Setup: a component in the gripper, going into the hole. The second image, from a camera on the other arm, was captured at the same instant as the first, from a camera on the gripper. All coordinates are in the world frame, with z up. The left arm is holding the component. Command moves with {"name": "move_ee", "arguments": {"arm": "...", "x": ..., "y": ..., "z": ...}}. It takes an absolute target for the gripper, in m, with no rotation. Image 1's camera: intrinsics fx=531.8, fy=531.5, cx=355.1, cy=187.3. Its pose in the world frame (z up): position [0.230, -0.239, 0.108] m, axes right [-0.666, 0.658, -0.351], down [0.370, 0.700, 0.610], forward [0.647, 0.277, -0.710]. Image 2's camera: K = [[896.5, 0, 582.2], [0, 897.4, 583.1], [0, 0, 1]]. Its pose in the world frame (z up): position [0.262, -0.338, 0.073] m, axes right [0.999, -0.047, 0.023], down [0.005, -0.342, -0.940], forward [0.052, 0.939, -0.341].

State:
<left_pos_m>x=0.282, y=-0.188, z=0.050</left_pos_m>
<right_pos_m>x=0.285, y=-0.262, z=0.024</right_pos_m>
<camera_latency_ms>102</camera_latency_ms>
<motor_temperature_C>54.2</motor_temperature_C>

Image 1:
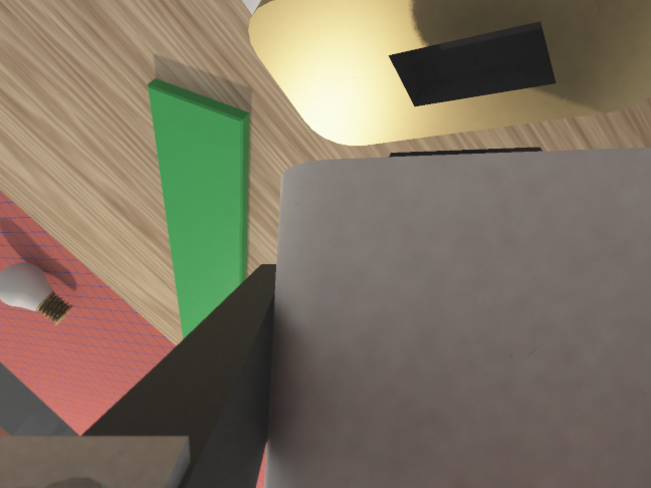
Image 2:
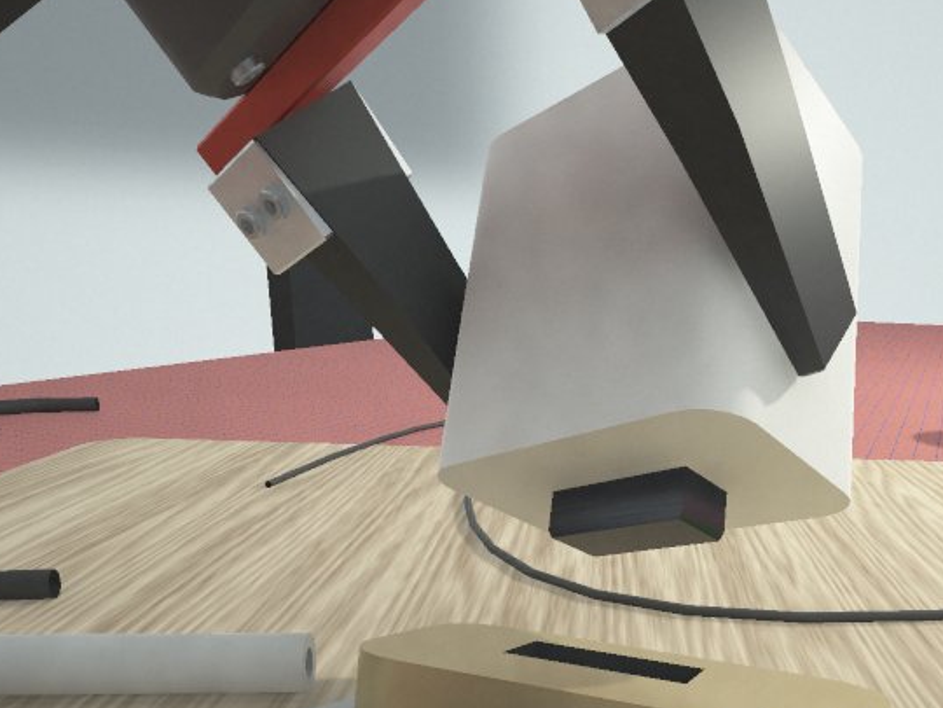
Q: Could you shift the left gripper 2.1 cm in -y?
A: {"name": "move_ee", "arguments": {"arm": "left", "x": 0.282, "y": -0.209, "z": 0.050}}
